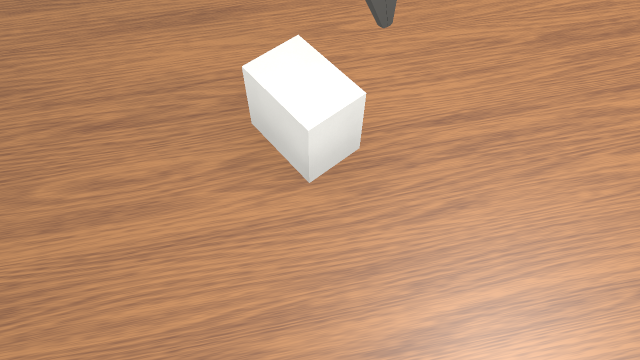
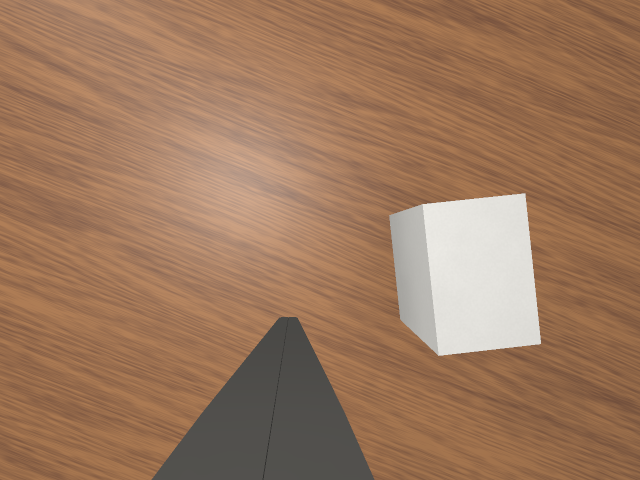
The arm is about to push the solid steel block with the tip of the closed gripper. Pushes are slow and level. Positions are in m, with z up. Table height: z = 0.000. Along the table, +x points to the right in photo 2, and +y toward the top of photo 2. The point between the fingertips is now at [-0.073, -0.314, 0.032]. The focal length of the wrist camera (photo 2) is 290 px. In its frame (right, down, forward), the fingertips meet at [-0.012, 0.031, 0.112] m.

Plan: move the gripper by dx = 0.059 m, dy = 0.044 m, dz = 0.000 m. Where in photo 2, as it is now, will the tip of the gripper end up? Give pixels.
[441, 205]

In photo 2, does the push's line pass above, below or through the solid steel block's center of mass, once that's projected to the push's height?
Above it

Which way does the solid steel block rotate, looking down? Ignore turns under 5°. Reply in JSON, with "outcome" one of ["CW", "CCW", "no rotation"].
{"outcome": "CW"}
